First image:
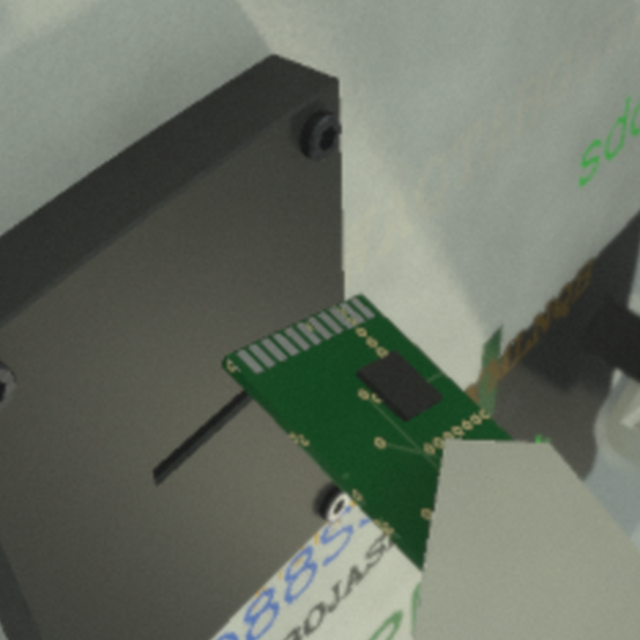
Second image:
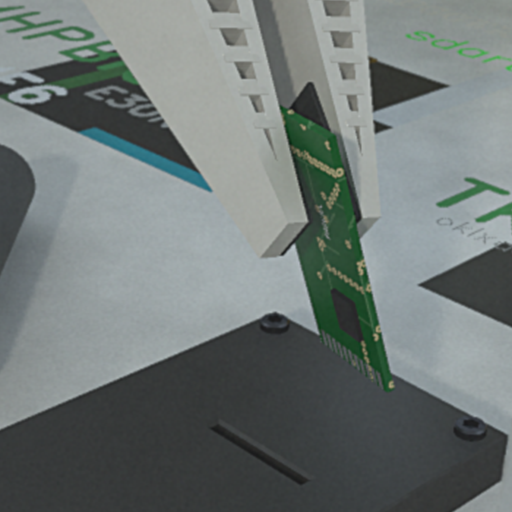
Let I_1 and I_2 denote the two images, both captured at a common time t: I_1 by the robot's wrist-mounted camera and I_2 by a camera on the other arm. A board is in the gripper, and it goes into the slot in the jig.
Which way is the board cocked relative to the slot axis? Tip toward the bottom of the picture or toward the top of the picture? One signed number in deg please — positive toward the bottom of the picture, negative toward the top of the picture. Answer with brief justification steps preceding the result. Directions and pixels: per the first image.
Tip at (293, 326)
20 mm back along its center line: (407, 438)
If it were straight, that would be at (428, 401)
The difference has a component of 41.9 px toward the bottom of the picture
At about 8.64 px/mm, that's 41.9 / 8.64 = 4.8 mm
Its back end leans asin(4.8 / 20) = 14° that way, so its tip points toward the top of the picture
So: -14

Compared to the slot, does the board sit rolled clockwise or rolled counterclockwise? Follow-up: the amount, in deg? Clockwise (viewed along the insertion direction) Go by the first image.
15° clockwise

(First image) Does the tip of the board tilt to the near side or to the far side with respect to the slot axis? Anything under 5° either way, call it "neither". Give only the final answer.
near side

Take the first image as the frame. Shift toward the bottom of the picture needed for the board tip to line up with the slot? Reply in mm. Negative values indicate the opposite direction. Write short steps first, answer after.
Tip at (293, 326), slot at (219, 420)
Gap along the axis ≈ 11.7 mm
Pushed straight in, it lands at (223, 288)
Its miss has a component of 115.6 px toward the top of the picture
Scale that way ≈ 7.55 px/mm
Offset = 115.6 / 7.55 = 15.3 mm
So: +15.3

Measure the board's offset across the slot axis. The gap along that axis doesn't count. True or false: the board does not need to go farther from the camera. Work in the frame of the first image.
False

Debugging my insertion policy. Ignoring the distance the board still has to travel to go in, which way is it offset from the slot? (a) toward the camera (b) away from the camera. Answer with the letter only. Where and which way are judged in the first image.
a

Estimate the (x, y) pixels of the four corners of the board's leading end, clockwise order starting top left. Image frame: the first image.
(223, 355), (360, 292), (356, 301), (219, 364)

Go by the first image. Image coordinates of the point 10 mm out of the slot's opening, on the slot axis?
(274, 453)

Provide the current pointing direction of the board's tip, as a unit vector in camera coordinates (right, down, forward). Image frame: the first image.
[-0.67, -0.71, 0.23]

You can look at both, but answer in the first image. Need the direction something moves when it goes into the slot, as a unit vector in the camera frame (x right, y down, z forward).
[-0.77, -0.51, 0.38]

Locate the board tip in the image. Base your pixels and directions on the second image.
(356, 365)

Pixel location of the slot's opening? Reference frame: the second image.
(258, 450)

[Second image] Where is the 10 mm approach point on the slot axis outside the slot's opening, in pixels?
(259, 405)

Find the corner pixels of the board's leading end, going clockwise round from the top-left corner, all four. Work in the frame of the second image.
(321, 342), (328, 338), (394, 390), (387, 393)

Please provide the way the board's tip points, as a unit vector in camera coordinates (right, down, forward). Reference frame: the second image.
[0.19, 0.74, 0.64]

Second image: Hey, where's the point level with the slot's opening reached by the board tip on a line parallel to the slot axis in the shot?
(353, 416)

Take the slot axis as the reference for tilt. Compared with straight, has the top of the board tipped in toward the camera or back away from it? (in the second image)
It has tipped 5 degrees in toward the camera.

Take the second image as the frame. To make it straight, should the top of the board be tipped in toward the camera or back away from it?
It should be tipped 5 degrees back away from the camera.

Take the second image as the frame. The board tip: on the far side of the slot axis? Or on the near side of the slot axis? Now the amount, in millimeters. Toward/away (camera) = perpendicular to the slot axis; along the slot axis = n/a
13.3 mm to the far side

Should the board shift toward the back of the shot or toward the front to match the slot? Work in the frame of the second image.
Toward the front
